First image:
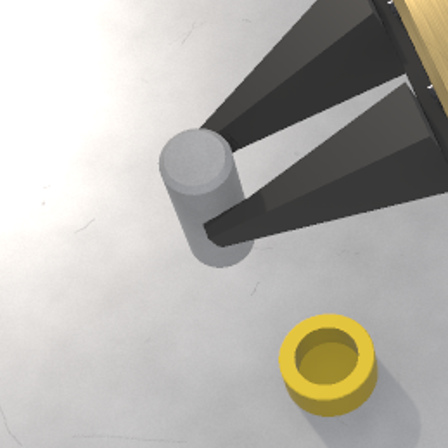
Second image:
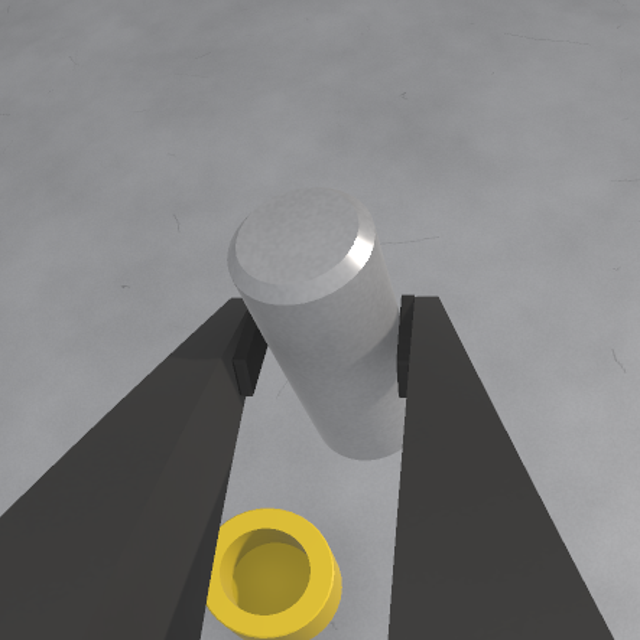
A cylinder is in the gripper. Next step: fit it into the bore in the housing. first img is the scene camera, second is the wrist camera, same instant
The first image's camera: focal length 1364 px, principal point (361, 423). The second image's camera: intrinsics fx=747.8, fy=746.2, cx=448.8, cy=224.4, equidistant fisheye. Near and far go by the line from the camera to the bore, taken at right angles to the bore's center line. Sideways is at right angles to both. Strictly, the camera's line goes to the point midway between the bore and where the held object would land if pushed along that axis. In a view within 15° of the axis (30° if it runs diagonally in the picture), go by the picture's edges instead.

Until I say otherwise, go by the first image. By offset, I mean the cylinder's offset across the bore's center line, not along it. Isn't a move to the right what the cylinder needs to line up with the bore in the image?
Yes

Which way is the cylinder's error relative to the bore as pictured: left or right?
Left

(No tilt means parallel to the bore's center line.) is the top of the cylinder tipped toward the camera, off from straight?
yes

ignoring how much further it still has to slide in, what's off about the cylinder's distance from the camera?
it's too far

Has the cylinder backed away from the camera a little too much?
Yes

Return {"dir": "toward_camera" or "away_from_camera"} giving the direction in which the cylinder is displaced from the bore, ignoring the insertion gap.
{"dir": "away_from_camera"}
